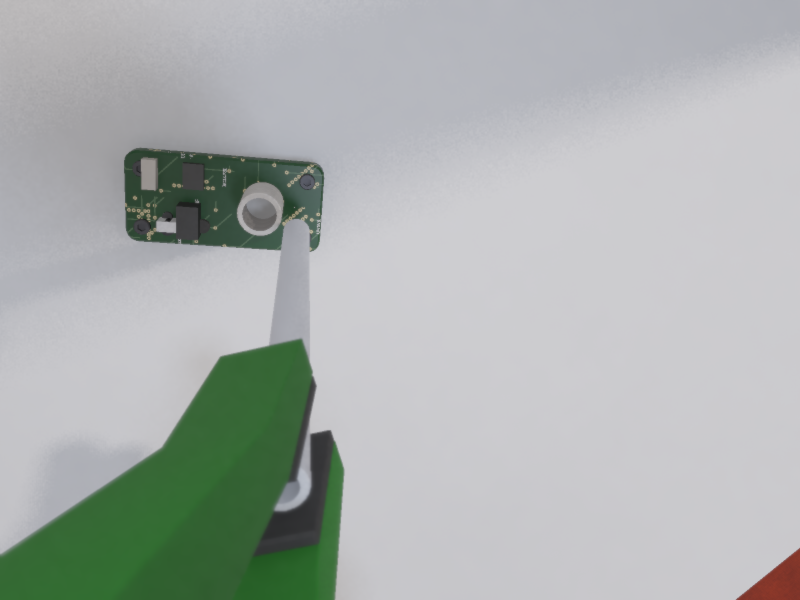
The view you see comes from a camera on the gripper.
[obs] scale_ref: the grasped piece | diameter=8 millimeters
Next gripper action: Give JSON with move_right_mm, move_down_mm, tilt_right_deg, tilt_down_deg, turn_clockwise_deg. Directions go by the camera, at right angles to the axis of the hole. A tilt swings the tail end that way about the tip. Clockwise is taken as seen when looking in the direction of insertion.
{"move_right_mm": -11.0, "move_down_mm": -5.6, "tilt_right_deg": 0, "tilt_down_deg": 0, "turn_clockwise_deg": 0}
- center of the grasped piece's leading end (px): [296, 231]
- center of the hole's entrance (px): [259, 214]
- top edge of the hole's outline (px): [258, 198]
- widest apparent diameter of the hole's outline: 35 px
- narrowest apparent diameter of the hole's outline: 33 px
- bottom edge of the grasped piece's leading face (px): [297, 243]
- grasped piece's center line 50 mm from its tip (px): [293, 285]

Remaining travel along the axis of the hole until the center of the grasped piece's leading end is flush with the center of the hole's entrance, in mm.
Hard to tell from nearly end-on: about 0 to 13 mm. A side view would help.
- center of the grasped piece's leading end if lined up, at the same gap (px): [259, 214]
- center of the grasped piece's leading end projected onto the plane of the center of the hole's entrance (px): [296, 231]
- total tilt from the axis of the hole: 0°
